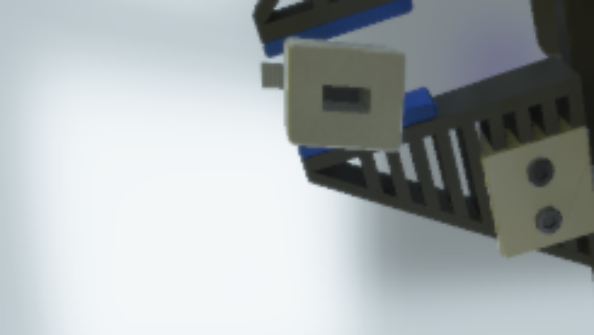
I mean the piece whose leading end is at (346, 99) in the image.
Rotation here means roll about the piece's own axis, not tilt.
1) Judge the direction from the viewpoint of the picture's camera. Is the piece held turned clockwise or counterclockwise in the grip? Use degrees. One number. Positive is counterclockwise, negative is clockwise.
-20.8
